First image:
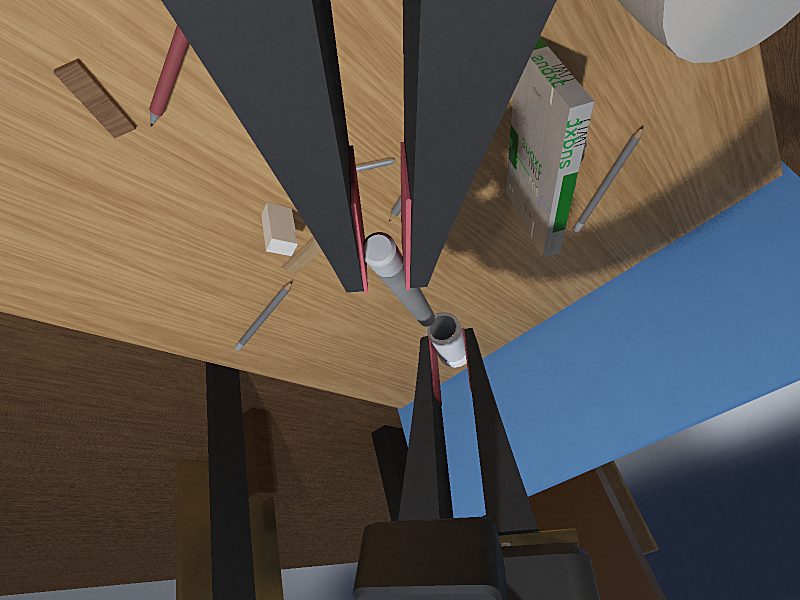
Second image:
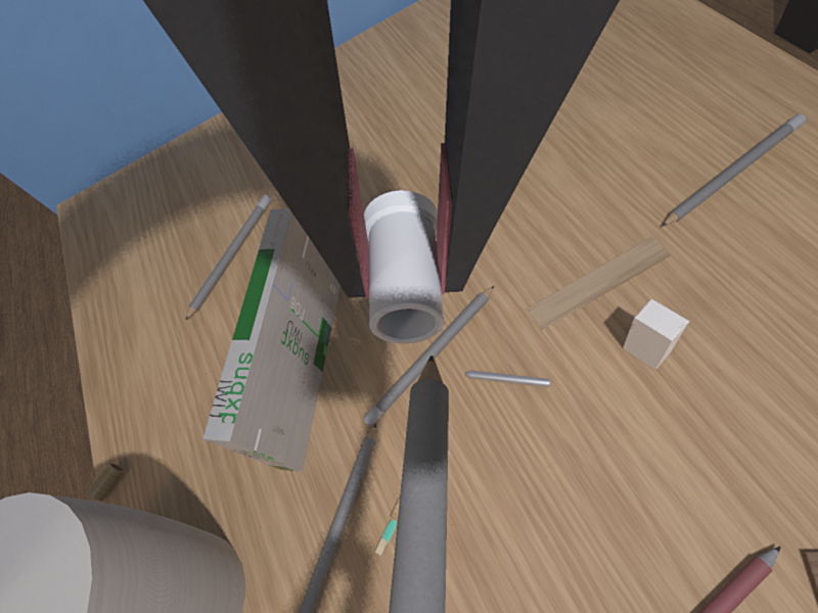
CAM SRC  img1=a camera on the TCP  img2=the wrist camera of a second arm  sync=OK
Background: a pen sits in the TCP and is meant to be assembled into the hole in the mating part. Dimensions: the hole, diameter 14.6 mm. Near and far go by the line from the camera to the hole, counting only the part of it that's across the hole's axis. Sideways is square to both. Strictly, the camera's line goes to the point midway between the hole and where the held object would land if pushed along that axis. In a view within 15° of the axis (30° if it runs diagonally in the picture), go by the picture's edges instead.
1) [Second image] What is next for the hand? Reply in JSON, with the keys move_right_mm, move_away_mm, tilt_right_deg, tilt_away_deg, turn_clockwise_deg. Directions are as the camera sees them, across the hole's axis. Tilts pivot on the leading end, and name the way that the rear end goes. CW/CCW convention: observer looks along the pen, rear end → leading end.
{"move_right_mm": -5.6, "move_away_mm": -1.7, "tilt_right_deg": 6, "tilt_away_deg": 18, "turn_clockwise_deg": 0}
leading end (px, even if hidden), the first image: [428, 320]
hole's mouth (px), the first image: [442, 327]
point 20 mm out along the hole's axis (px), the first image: [434, 312]
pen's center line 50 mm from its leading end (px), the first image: [418, 306]
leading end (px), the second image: [431, 356]
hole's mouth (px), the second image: [406, 325]
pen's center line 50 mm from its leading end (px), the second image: [419, 563]
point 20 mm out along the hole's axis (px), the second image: [410, 399]
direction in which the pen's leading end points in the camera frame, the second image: [0.08, -0.65, 0.76]
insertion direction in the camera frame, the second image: [-0.04, -0.85, 0.53]
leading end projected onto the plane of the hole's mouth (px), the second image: [429, 327]
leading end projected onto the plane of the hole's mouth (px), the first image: [432, 326]
